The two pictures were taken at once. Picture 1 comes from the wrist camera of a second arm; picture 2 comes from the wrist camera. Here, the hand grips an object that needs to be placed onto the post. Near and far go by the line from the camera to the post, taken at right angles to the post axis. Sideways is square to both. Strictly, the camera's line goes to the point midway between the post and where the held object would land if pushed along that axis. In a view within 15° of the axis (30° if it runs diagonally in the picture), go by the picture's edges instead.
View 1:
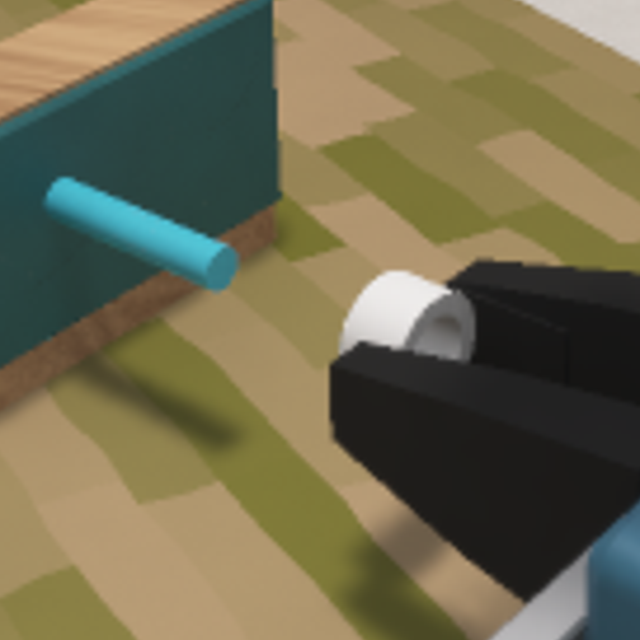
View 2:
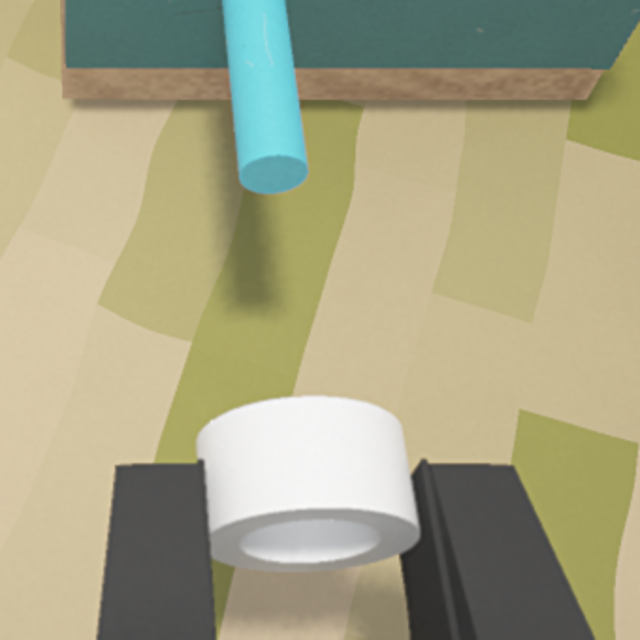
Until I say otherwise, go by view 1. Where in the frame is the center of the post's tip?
[221, 269]

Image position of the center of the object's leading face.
[378, 331]

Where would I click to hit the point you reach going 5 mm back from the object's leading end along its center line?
[408, 344]

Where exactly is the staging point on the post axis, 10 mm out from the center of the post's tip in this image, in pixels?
[272, 291]

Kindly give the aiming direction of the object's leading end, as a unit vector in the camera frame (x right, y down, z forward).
[-0.67, -0.24, 0.71]

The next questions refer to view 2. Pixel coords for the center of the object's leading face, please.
[297, 436]

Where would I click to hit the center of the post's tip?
[273, 174]

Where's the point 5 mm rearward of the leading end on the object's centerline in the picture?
[303, 490]

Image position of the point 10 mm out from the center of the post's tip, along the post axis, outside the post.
[283, 255]

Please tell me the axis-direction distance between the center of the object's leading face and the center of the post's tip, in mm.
30.1 mm

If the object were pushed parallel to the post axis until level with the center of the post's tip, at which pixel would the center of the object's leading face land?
[266, 163]

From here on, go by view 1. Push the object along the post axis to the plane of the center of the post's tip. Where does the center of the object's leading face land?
[216, 260]

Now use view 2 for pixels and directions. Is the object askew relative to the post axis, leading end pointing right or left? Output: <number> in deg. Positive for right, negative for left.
-0.1

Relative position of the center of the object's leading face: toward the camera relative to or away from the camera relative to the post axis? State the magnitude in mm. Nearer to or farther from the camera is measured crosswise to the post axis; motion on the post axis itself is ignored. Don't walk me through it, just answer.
Toward, 2.2 mm

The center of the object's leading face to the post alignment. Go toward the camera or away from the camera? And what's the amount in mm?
Away, 2.2 mm

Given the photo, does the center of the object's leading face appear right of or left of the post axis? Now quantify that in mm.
Left, 0.6 mm

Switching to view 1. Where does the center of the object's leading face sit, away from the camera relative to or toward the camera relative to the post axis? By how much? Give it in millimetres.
Toward, 2.1 mm

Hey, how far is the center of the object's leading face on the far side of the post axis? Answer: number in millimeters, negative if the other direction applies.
-2.1
